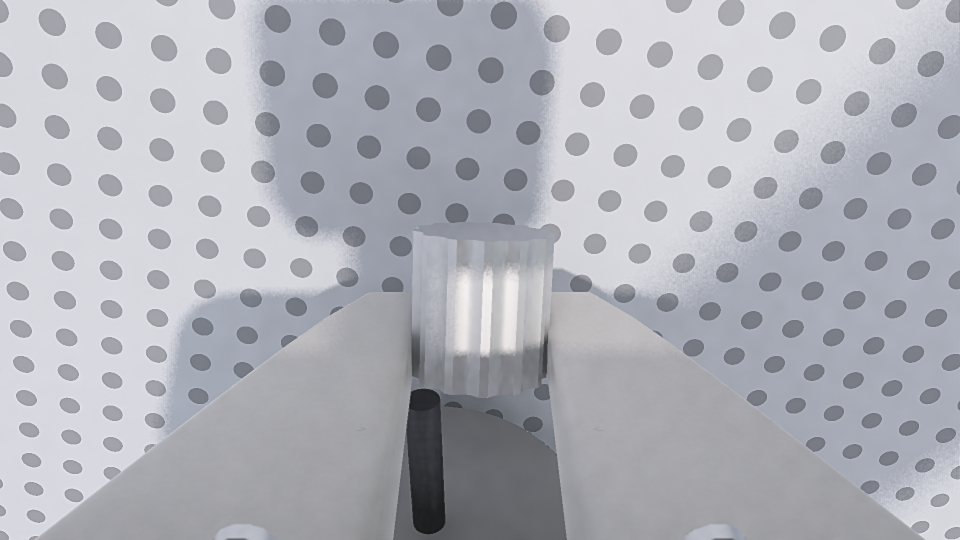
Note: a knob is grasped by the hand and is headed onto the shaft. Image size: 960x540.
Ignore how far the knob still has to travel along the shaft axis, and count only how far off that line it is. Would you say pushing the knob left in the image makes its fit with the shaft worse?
No
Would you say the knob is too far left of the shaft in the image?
No
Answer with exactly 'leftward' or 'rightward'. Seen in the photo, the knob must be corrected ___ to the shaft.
leftward
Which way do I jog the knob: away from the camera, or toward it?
toward
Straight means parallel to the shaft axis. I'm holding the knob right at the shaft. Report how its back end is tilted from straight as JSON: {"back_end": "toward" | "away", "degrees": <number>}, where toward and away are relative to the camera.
{"back_end": "away", "degrees": 16}
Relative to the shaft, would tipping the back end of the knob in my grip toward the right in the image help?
No
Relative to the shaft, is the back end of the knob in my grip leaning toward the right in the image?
Yes
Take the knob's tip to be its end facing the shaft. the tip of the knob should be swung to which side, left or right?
right
